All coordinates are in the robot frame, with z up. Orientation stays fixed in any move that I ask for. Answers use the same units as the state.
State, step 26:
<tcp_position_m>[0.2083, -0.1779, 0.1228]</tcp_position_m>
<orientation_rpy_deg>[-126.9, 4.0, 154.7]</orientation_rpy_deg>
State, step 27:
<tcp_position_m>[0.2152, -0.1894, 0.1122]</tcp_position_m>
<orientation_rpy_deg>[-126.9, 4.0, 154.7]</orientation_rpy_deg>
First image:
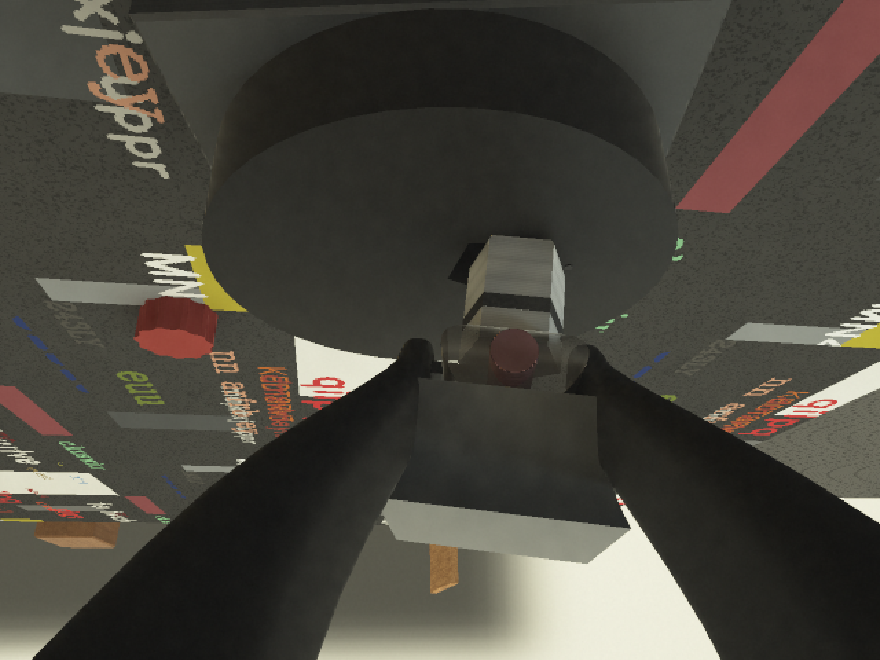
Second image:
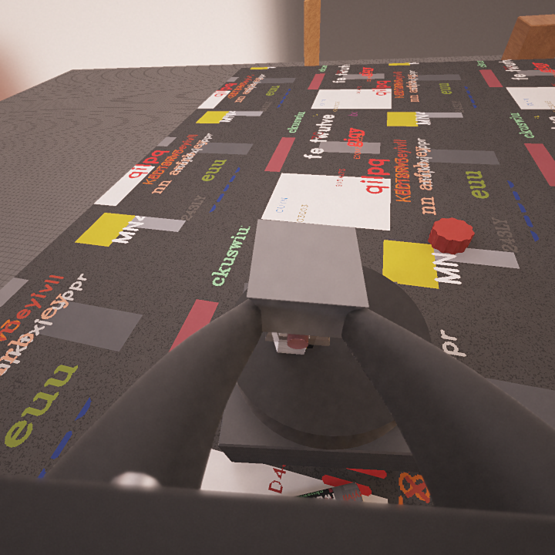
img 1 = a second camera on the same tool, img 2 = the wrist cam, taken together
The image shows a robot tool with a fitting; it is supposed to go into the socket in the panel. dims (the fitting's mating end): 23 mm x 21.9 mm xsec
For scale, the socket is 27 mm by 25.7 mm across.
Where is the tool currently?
[0.2152, -0.1894, 0.1122]
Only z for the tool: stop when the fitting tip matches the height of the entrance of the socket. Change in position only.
[0.0000, 0.0000, -0.0016]
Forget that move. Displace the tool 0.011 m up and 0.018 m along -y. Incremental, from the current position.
[0.0000, -0.0180, 0.0110]
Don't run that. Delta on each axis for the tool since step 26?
[0.0069, -0.0115, -0.0106]
